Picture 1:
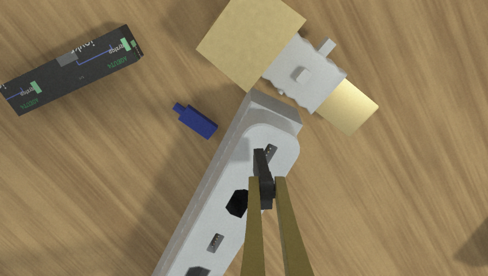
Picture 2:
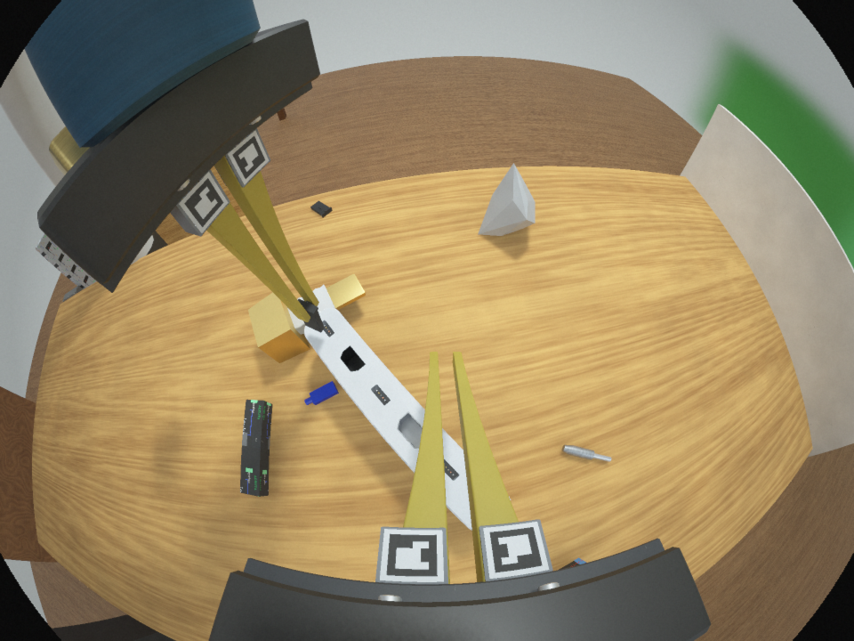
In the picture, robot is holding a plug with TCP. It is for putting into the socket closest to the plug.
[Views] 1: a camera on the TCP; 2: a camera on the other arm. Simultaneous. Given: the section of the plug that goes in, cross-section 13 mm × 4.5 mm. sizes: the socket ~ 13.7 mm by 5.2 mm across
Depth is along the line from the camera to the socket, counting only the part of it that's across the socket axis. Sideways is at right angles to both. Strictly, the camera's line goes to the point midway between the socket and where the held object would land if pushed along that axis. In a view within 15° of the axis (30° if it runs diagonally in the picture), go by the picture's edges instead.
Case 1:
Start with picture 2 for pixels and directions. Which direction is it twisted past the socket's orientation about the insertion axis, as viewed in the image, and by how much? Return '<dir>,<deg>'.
counterclockwise,26

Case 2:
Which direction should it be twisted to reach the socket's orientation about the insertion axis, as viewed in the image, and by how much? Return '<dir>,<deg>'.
clockwise,26

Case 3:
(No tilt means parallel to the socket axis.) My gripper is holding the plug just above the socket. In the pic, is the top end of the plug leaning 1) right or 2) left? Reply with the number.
1

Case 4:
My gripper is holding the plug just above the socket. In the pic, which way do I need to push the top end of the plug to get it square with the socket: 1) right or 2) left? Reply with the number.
2

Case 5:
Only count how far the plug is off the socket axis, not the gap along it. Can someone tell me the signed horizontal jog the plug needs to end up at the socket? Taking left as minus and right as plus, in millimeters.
+6 mm

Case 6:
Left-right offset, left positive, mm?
6 mm

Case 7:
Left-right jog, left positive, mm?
-6 mm
